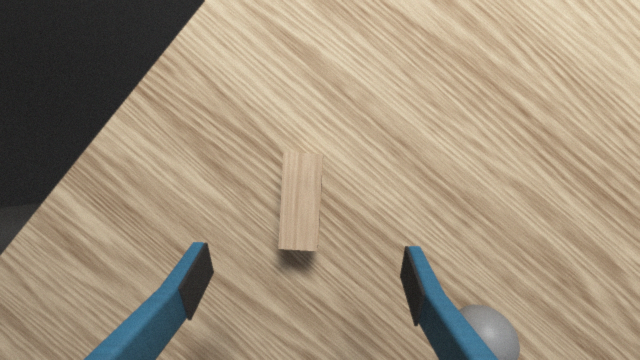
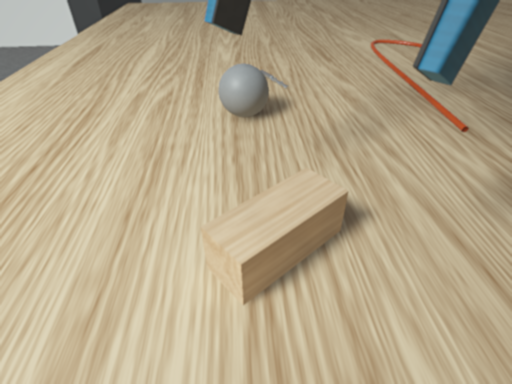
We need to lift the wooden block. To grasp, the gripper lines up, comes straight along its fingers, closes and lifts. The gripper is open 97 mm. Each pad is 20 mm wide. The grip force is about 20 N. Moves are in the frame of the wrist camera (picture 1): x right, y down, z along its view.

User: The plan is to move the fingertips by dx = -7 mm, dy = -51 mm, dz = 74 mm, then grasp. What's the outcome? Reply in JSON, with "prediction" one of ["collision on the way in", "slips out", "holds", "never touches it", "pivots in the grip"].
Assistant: {"prediction": "holds"}

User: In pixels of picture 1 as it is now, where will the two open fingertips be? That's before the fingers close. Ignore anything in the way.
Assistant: (239, 165) and (365, 167)

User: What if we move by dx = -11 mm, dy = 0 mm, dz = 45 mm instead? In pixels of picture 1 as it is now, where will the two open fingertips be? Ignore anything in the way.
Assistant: (219, 239) and (365, 242)

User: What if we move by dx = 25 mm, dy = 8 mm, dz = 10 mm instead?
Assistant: (263, 267) and (442, 270)

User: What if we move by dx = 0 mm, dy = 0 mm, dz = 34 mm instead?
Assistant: (231, 243) and (386, 245)

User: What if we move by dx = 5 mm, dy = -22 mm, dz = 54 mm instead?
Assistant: (247, 205) and (386, 208)

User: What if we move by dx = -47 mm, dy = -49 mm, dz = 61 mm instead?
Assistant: (178, 167) and (311, 169)

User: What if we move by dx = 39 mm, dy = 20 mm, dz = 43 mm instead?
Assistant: (294, 270) and (442, 273)

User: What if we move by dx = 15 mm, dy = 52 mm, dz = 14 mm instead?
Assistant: (247, 342) and (421, 347)

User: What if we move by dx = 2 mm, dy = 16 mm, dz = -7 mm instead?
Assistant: (209, 293) and (410, 298)
